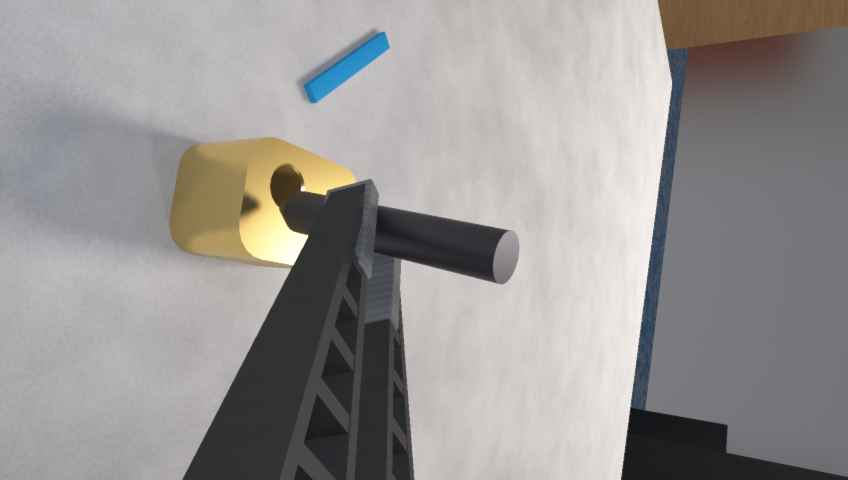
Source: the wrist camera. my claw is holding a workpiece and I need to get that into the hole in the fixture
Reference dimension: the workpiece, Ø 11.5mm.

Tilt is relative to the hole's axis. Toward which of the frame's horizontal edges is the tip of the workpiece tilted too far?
Toward the top edge

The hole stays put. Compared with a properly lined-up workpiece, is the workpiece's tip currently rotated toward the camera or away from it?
The tip is rotated 3.5° away from the camera.

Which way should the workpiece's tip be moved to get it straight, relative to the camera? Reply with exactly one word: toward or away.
toward

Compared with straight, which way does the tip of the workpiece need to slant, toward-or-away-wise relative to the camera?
Toward the camera

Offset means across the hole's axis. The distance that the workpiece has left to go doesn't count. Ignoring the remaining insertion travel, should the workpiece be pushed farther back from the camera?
Yes.

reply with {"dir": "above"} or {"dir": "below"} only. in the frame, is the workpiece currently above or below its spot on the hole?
{"dir": "below"}
